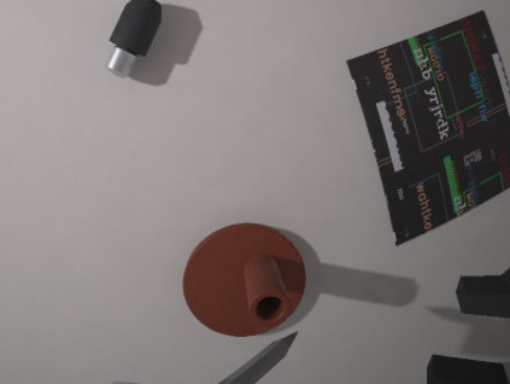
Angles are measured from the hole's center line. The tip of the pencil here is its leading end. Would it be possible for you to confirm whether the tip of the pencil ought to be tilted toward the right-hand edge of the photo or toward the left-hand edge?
It ought to be tilted toward the left-hand edge.

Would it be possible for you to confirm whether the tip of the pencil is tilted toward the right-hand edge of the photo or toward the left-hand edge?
It is tilted toward the right-hand edge.

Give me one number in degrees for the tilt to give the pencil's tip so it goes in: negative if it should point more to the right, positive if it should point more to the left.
+28°

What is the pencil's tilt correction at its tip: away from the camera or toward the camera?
The tip needs 15° toward the camera.

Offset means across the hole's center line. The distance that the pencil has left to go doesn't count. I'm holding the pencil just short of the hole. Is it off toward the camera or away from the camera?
It's off away from the camera.

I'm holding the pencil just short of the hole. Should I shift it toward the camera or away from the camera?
I should shift it toward the camera.

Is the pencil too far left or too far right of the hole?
right

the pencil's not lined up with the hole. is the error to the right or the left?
to the right

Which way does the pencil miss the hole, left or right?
right
